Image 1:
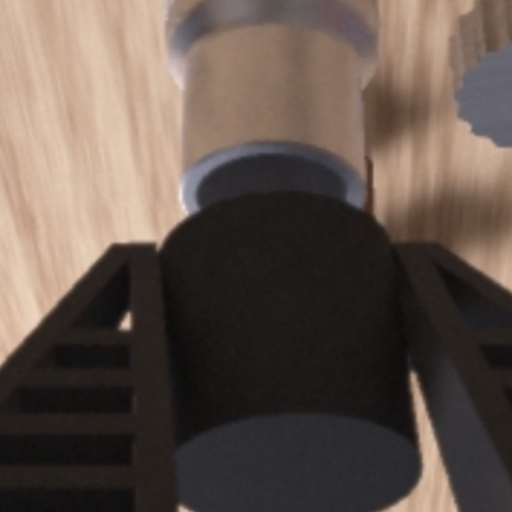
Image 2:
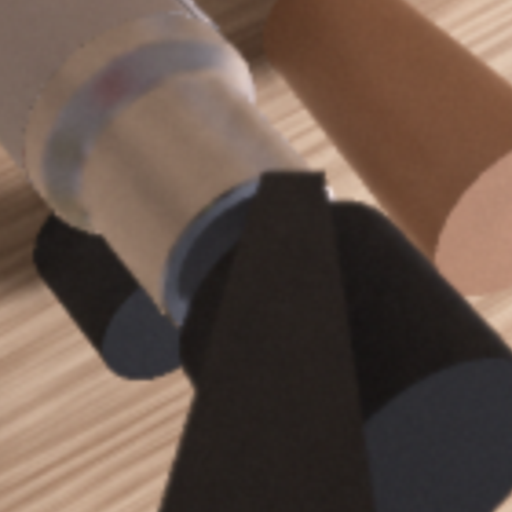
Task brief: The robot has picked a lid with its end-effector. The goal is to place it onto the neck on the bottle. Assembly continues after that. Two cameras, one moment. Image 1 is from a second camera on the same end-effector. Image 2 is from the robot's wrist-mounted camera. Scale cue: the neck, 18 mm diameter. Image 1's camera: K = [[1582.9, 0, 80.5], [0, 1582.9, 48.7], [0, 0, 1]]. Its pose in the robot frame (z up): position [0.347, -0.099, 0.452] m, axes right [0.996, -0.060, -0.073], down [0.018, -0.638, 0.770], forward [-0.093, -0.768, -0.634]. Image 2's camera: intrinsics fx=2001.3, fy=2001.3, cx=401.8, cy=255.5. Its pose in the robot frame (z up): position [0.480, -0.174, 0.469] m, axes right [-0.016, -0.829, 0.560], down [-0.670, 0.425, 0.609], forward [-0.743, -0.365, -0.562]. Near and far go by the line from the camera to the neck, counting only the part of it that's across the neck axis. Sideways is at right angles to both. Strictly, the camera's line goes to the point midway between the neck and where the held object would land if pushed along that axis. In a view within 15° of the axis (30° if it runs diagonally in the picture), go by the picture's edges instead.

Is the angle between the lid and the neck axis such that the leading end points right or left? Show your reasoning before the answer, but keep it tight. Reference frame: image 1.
Leading end at (273, 257)
20 mm back along its center line: (290, 453)
If it were straight, that would be at (274, 456)
The difference has a component of 15.4 px right
At about 11.79 px/mm, that's 15.4 / 11.79 = 1.3 mm
Its rear end leans asin(1.3 / 20) = 4° that way, so its leading end points left
So: Left
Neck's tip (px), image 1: (272, 198)
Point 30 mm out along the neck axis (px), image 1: (273, 493)
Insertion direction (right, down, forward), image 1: [0.07, -0.77, 0.63]
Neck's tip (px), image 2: (251, 256)
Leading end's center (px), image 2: (292, 303)
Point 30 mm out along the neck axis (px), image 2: (450, 489)
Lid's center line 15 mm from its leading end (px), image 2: (386, 413)
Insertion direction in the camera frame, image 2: [-0.56, -0.61, 0.56]
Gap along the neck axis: 6.7 mm
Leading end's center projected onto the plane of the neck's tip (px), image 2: (251, 255)
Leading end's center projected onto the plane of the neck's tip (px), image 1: (273, 198)

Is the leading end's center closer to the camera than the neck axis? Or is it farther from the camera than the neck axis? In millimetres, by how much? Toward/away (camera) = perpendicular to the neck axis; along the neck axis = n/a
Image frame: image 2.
0.1 mm closer
